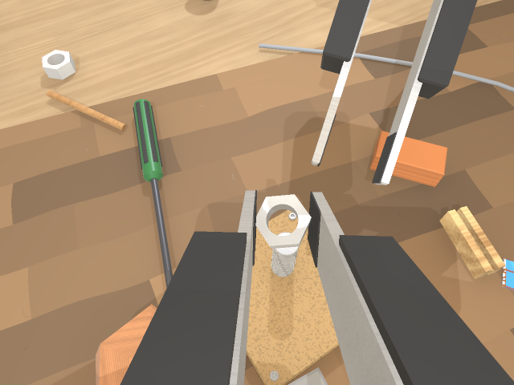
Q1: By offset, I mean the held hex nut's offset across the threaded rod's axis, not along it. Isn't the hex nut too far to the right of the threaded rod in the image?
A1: No
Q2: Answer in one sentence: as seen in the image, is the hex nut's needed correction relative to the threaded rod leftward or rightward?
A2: Its needed correction is rightward.
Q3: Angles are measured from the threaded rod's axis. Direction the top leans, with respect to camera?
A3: Toward the camera.
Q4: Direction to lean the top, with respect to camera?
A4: Away from the camera.
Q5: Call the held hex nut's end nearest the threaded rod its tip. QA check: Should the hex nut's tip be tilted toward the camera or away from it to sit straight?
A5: The tip should be tilted 17.9° toward the camera.
